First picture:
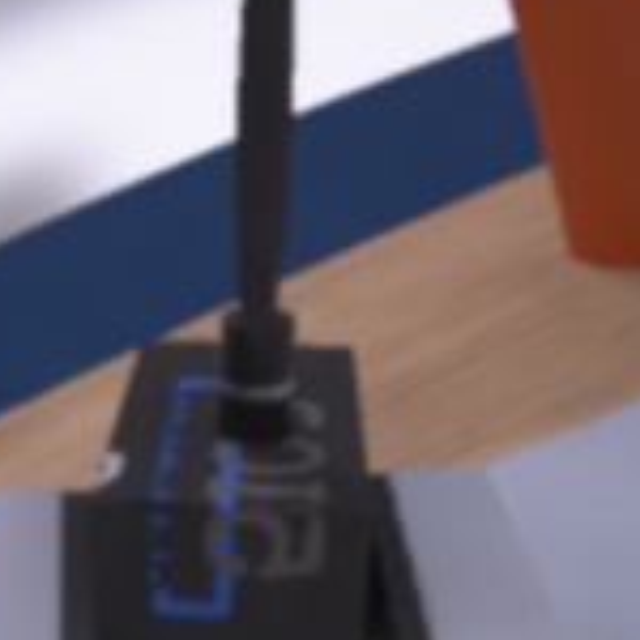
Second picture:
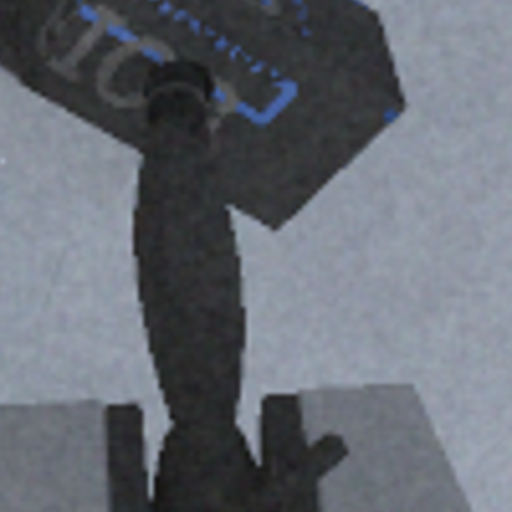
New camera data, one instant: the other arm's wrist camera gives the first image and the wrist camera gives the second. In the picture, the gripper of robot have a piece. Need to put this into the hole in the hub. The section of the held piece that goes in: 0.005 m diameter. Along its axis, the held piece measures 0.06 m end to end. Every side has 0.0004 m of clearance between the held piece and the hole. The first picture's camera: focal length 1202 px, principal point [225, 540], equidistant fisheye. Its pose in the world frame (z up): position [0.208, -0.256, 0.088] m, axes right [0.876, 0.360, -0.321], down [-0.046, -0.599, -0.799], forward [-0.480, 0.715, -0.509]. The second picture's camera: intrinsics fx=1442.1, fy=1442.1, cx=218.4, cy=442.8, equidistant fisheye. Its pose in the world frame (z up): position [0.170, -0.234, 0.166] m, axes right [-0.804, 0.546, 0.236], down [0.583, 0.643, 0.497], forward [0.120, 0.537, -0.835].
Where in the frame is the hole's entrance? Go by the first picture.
[254, 428]

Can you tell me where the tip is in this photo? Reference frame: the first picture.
[254, 431]

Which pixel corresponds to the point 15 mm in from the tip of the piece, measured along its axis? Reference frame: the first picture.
[261, 221]

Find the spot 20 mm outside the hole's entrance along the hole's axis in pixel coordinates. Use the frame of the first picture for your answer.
[264, 145]

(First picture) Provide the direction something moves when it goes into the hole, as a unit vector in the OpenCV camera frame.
[-0.02, 0.86, 0.50]

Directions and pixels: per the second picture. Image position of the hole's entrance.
[181, 87]

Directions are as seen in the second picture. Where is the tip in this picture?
[173, 84]

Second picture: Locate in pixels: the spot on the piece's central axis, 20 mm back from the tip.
[186, 236]

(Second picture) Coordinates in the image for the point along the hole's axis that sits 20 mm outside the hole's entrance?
[194, 240]

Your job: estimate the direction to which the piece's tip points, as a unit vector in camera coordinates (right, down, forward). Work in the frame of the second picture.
[-0.07, -0.75, 0.66]

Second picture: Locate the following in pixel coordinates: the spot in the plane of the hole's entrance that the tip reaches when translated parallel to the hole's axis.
[173, 83]

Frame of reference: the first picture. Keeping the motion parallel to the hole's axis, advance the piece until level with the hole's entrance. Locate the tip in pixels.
[254, 433]

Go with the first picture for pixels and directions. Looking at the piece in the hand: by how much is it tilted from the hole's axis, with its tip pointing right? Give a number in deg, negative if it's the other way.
0

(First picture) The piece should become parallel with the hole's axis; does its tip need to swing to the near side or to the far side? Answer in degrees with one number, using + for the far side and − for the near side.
0

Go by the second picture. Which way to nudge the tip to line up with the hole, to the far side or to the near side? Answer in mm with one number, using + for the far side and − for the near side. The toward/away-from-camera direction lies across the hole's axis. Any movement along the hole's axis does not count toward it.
+0.5

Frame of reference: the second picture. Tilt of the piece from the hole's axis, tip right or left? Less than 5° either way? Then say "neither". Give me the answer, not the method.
neither
